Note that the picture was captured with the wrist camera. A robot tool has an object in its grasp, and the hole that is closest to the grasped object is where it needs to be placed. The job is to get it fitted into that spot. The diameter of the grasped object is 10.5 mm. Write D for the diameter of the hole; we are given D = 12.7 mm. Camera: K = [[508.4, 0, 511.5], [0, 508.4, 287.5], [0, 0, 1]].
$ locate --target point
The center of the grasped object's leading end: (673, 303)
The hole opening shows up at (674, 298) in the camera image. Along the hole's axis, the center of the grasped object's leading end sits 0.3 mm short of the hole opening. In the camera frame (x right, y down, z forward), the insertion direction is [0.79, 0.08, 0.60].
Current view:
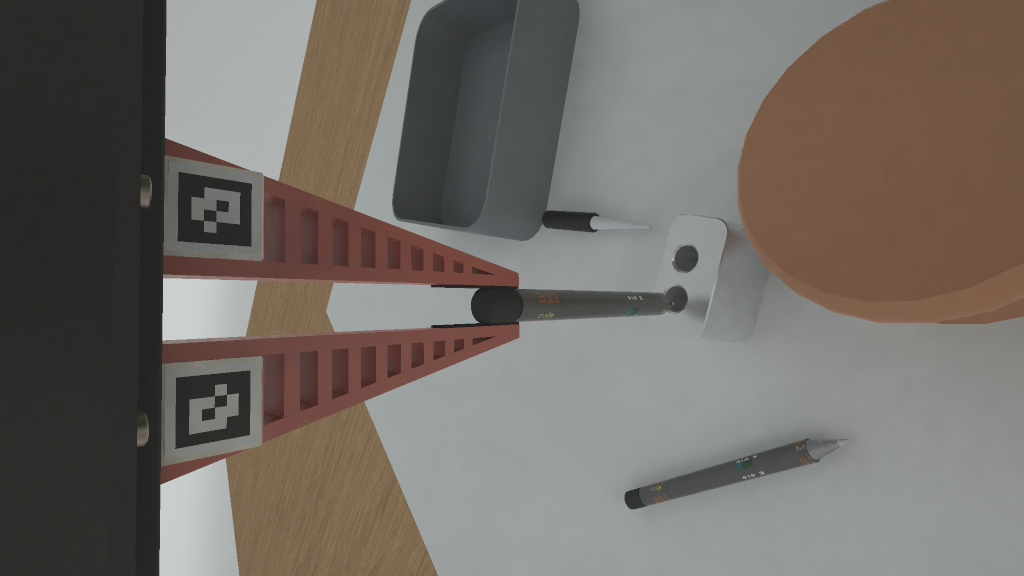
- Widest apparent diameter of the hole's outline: 26 px
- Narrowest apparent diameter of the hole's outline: 22 px
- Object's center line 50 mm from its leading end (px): (620, 304)
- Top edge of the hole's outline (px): (676, 285)
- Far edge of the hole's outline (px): (663, 297)
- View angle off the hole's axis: 35 deg
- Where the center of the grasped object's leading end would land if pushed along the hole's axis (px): (673, 303)
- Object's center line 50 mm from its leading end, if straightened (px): (601, 296)

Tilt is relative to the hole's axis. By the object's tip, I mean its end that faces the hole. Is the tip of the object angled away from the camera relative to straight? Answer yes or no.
yes

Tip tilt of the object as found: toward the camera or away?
As found, the tip is tilted 11° away from the camera.

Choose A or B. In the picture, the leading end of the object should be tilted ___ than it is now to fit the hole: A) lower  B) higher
A

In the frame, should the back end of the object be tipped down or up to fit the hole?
up

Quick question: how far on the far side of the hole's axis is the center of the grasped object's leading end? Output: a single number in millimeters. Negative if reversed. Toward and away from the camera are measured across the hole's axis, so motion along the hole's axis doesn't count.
0.4
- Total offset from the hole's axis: 2.4 mm
